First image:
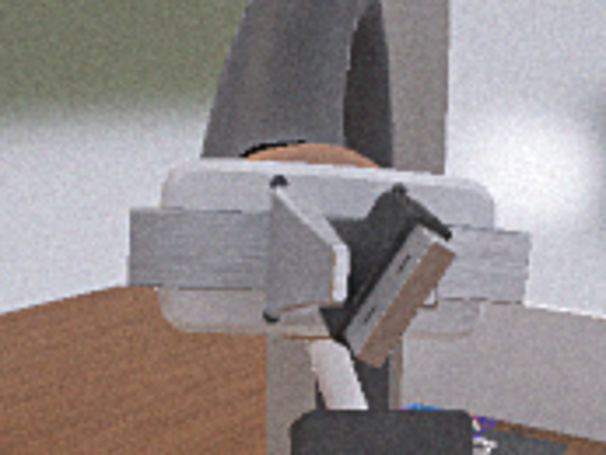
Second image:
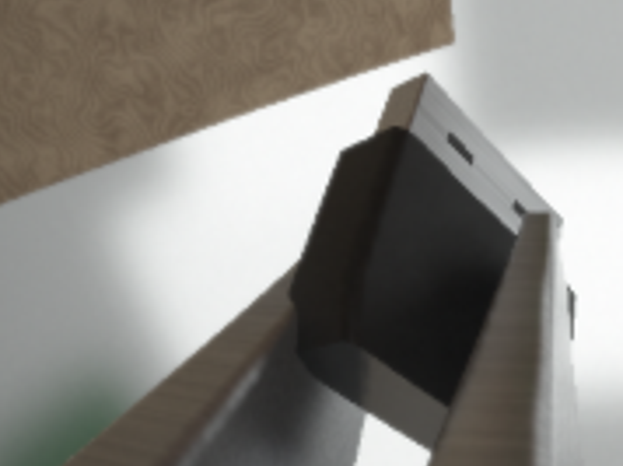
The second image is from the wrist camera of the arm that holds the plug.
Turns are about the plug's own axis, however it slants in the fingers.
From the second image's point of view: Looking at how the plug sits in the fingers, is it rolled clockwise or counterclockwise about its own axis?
Counterclockwise
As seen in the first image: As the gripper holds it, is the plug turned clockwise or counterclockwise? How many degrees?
26° clockwise
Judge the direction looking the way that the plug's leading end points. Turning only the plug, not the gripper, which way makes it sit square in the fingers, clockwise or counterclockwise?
Clockwise
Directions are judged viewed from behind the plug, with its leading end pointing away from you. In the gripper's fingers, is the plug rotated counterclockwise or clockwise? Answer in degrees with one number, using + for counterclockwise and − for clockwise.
26
